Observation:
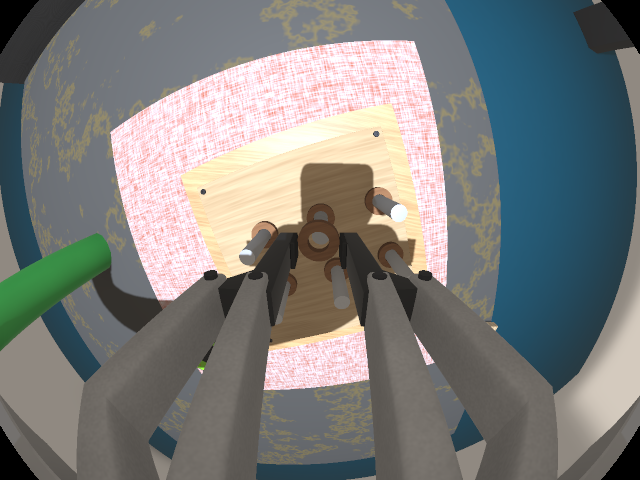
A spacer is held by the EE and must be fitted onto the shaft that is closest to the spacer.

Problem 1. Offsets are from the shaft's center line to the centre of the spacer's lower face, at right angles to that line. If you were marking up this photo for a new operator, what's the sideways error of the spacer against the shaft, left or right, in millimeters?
Left, 1.1 mm
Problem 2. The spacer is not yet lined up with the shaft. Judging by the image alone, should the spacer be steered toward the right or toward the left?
Toward the right
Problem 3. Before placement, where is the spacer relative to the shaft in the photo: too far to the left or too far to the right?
It's too far to the left.
